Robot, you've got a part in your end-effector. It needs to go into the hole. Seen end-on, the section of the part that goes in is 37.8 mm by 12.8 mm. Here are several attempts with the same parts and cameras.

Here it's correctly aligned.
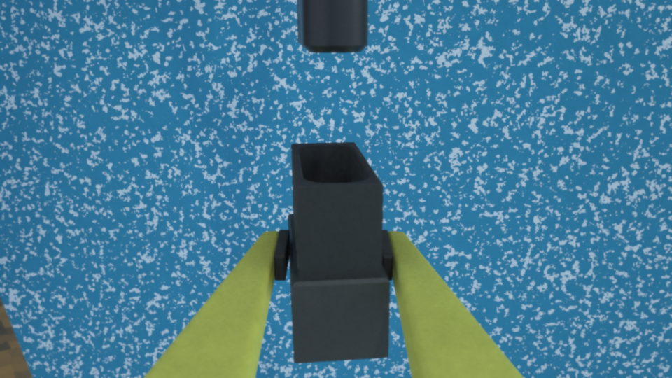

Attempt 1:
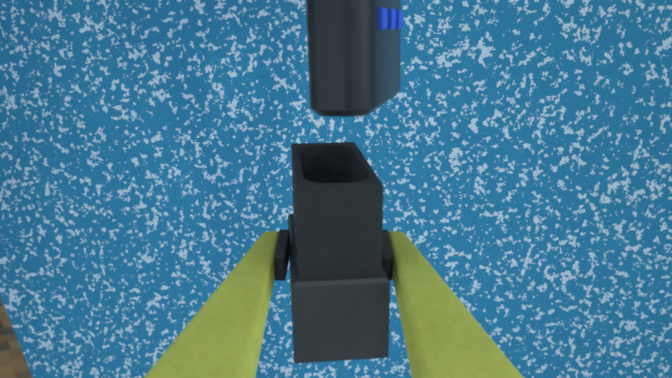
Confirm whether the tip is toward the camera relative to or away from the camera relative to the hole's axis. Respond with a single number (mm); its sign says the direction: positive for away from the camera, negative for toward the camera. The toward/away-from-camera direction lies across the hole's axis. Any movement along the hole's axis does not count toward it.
-8
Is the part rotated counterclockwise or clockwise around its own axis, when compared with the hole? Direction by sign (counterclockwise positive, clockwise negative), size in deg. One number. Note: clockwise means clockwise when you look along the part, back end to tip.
-21
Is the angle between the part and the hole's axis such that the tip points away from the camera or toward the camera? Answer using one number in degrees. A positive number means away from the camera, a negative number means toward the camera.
0
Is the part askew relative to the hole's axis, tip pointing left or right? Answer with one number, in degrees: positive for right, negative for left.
1
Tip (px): (359, 103)

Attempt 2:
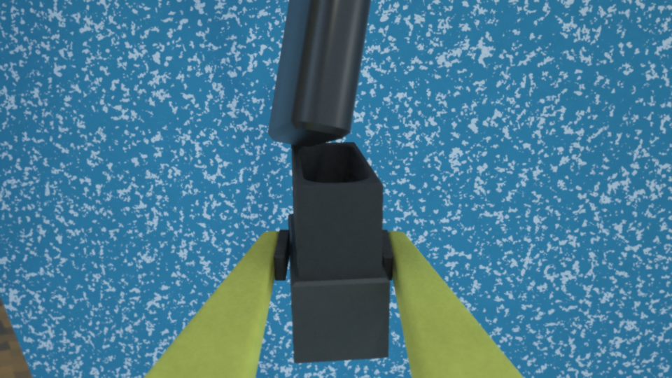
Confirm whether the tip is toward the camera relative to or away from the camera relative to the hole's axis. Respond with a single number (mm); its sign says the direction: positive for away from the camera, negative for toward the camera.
-1
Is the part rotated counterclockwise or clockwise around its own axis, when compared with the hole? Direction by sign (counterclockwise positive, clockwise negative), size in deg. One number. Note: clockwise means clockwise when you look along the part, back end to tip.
9
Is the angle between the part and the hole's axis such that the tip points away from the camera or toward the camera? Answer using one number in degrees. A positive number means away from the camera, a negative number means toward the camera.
-18
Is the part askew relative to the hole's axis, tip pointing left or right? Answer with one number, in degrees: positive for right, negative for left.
-10
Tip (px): (304, 138)

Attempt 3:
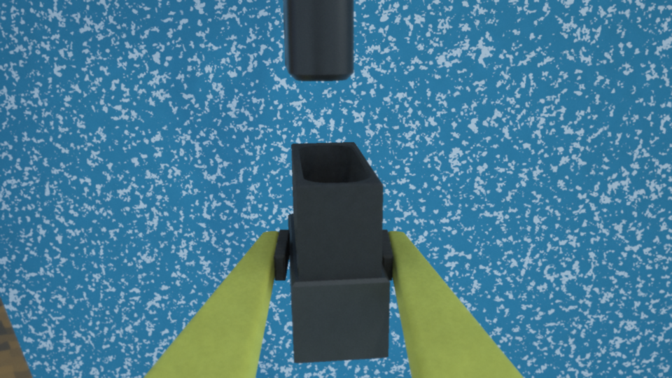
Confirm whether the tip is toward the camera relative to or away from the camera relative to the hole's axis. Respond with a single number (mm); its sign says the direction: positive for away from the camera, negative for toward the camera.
-2
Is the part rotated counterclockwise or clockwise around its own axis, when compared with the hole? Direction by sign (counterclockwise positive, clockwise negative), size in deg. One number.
1
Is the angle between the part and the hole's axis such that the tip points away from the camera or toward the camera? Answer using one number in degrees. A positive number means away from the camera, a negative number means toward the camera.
0
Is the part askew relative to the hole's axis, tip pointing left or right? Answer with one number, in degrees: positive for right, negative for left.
0
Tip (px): (315, 73)

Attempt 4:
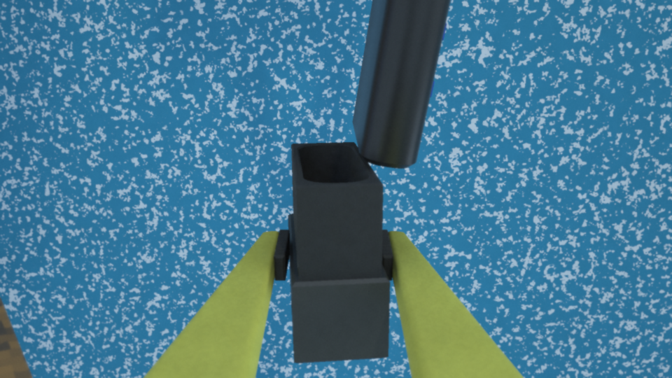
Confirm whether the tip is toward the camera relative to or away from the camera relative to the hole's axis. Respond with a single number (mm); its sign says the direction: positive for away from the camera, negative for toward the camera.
8
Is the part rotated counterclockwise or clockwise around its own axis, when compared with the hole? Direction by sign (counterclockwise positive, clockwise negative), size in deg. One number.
-4
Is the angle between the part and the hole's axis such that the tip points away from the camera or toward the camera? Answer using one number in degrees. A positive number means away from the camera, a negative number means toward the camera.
4
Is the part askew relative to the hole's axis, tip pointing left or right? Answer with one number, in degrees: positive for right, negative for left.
-9
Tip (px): (380, 144)

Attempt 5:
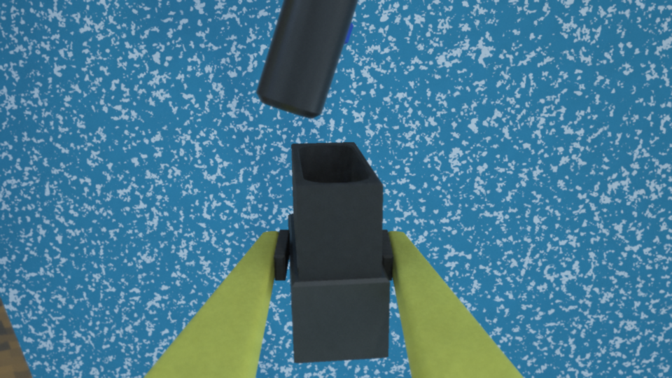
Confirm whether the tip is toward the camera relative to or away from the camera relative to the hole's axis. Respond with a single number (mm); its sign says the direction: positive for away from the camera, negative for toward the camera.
-8
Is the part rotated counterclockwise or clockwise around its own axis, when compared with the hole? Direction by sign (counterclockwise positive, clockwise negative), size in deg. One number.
-1
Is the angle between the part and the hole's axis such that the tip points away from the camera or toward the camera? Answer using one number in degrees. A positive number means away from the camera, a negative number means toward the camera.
-5
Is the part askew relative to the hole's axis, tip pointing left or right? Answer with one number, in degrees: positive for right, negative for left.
-19
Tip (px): (286, 105)

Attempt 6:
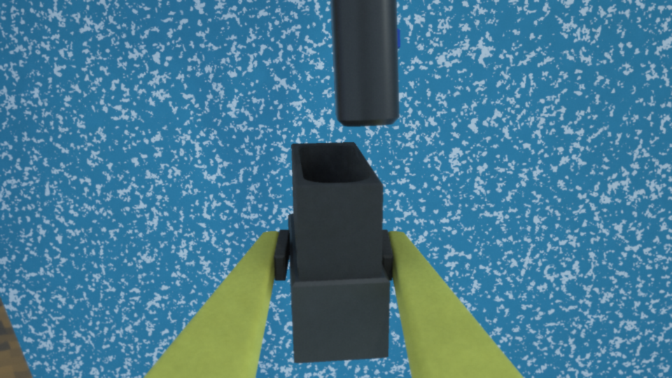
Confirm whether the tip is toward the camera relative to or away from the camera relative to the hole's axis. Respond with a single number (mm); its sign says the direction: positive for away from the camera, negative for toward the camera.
1
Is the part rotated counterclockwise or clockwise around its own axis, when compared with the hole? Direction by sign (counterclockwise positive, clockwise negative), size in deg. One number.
-5
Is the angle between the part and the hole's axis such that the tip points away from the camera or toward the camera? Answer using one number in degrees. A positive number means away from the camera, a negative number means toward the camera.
-6
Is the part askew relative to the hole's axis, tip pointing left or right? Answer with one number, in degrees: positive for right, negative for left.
2
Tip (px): (364, 120)

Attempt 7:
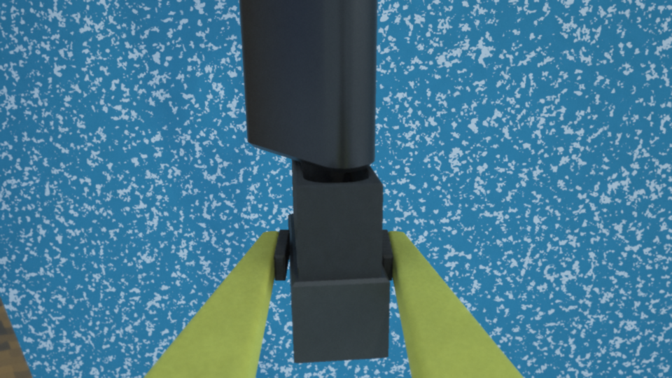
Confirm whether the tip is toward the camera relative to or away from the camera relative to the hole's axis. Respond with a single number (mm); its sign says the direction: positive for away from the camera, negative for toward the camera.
1
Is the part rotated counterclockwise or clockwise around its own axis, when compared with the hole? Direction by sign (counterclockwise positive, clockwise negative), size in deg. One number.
36
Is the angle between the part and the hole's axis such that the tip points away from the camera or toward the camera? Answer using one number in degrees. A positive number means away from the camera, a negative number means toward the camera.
2
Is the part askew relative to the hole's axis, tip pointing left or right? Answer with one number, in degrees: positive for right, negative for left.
0
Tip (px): (306, 154)
